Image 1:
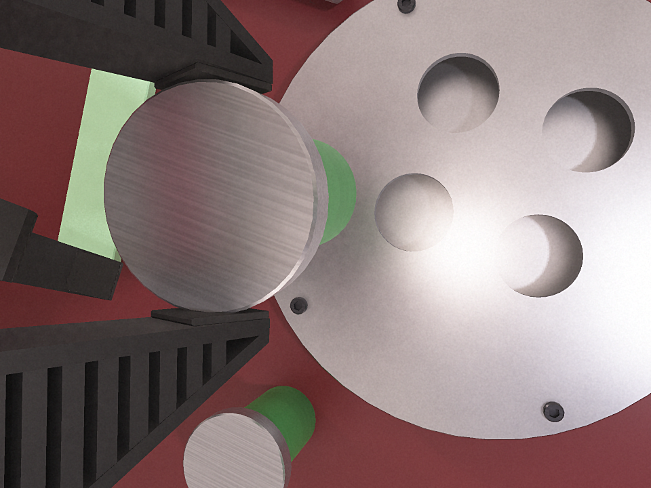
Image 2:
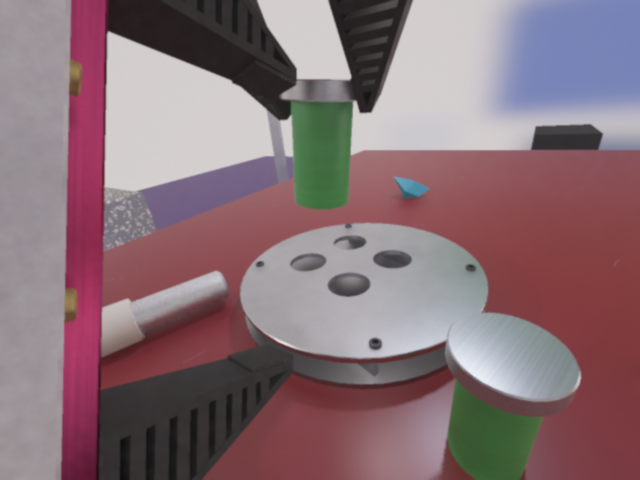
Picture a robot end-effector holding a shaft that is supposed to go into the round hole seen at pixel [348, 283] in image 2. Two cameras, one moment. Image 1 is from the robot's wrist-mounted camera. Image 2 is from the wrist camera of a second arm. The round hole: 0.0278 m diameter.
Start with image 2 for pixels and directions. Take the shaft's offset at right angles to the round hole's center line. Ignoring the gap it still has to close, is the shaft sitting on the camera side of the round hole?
Yes
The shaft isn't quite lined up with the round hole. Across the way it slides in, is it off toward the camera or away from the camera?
toward
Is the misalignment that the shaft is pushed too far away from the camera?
No
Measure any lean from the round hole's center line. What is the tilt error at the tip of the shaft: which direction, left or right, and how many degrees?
Left, 6°
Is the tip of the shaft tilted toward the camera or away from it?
away
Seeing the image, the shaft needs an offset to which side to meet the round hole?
The right
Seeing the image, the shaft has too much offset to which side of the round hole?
The left
